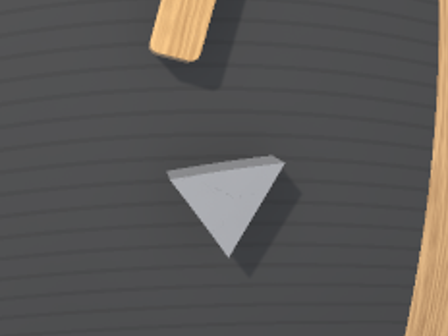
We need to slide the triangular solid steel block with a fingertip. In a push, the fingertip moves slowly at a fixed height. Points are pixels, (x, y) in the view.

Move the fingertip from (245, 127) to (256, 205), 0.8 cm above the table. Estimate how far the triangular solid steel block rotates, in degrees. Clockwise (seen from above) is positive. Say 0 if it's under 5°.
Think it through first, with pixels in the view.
In the view, it goes mostly down.
The center of mass is at (224, 194).
The push's line passes right of the center of mass.
Pushing down, right of the center of mass, turns it clockwise.
Answer: 57
